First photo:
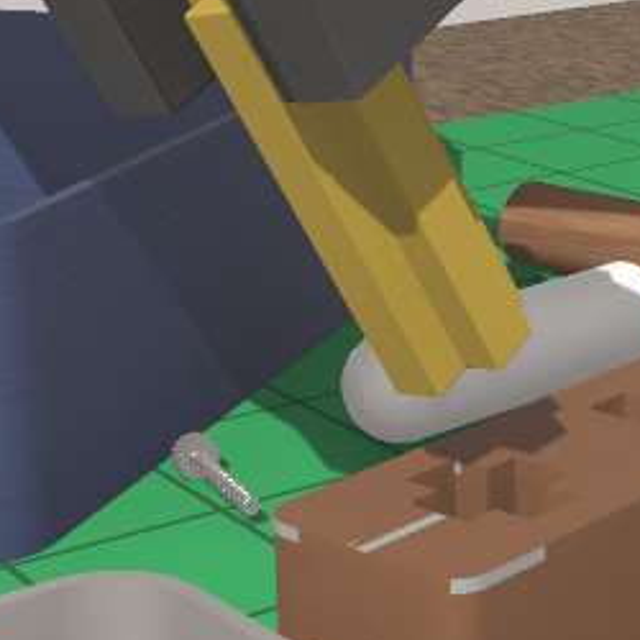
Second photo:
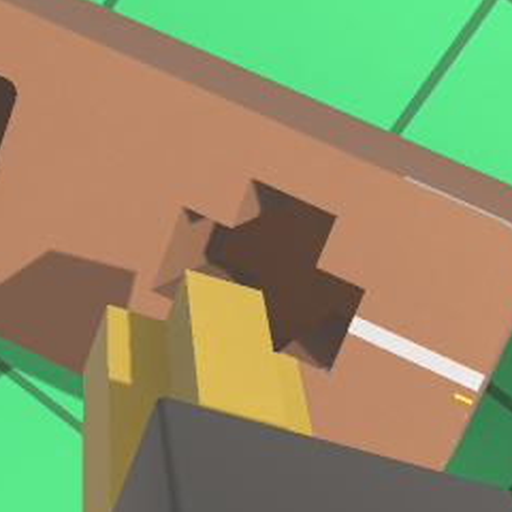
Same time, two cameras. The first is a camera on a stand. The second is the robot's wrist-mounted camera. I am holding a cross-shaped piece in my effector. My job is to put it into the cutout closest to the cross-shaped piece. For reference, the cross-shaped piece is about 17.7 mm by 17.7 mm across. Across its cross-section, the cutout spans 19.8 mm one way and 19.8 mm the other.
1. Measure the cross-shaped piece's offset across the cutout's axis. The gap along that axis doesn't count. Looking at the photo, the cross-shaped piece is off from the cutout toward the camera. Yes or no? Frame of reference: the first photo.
No

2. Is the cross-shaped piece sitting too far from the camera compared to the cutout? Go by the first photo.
Yes

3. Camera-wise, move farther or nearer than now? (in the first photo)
Nearer

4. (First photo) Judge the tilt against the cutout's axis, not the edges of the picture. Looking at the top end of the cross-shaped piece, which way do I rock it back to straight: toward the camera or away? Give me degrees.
Away from the camera, 13°

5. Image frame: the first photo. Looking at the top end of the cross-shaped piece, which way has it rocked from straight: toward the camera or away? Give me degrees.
Toward the camera, 13°

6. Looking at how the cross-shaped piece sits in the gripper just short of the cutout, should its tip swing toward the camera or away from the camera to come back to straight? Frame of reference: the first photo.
Its tip should swing 13° toward the camera.

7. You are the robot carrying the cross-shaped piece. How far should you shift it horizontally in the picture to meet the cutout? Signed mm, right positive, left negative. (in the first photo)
+3.2 mm

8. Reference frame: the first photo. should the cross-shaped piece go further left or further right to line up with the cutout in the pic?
further right

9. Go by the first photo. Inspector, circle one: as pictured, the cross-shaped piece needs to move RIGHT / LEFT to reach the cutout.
Right

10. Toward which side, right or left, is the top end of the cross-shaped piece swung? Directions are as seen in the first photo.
left

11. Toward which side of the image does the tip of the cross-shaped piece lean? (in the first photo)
Right
